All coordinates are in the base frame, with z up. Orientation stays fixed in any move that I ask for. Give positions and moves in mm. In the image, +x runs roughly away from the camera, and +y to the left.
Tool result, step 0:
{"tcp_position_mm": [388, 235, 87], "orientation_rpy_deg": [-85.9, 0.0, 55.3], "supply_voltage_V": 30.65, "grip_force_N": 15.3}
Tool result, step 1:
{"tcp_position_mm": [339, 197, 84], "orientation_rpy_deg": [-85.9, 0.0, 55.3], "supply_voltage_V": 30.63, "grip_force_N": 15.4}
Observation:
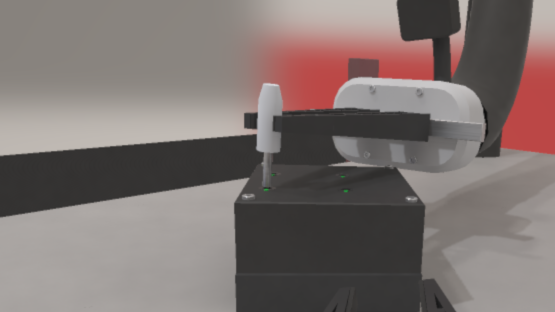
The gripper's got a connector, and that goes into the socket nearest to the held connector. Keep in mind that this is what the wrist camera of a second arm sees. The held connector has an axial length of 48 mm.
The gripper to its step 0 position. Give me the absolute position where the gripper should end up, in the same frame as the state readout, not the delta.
[388, 235, 87]

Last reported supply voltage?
30.63 V
